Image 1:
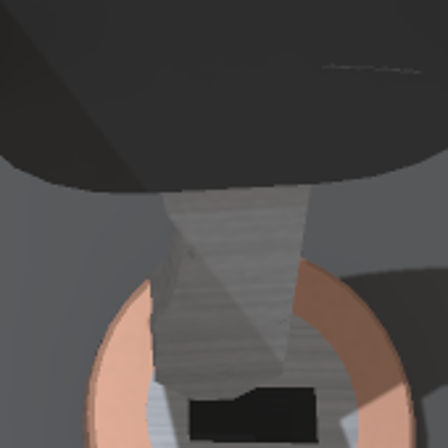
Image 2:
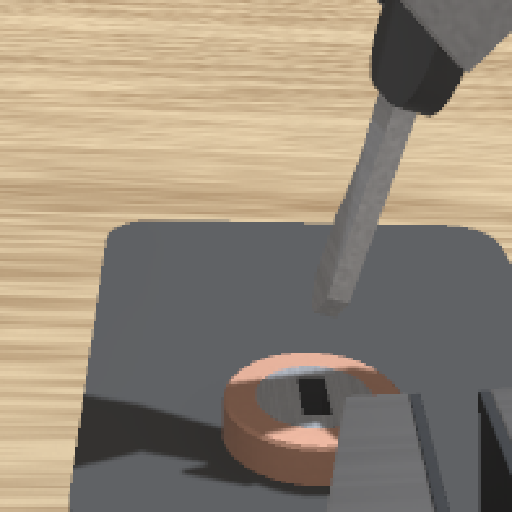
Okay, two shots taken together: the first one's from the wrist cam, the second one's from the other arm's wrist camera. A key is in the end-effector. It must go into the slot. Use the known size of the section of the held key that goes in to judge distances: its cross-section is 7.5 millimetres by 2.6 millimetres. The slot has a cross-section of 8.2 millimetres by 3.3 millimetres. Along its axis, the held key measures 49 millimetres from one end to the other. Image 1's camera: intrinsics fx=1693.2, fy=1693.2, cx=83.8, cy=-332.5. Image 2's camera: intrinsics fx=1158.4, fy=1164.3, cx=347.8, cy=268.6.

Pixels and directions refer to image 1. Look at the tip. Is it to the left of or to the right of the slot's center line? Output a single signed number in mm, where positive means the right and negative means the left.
-3.7
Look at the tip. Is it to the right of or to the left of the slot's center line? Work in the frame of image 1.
Left
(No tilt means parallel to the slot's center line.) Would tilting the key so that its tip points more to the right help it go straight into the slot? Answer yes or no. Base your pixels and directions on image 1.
no
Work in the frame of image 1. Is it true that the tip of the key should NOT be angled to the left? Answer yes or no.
no
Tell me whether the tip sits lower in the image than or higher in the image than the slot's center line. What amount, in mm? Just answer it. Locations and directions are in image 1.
Higher, 0.9 mm
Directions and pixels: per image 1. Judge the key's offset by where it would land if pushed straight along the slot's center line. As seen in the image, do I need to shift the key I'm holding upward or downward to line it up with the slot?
downward
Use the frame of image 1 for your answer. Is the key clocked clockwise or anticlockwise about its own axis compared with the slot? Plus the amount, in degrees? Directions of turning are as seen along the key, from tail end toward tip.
Anticlockwise, 3°
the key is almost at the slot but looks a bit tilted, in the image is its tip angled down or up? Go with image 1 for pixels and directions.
its tip is angled down.
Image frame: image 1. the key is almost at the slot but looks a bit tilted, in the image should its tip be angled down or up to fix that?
its tip should be angled up.
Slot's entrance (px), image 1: x=252, y=414
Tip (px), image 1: x=212, y=377
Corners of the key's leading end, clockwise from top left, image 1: x=191, y=356, x=229, y=354, x=234, y=398, x=195, y=401
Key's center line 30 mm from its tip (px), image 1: x=234, y=104
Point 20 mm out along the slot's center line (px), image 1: x=309, y=367
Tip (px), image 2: x=323, y=311
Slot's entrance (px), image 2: x=314, y=396
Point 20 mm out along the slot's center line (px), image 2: x=325, y=236
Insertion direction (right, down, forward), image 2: [-0.07, 0.90, 0.43]
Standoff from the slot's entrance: 9.0 mm
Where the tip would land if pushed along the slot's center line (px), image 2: x=318, y=379
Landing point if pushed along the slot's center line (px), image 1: x=194, y=398
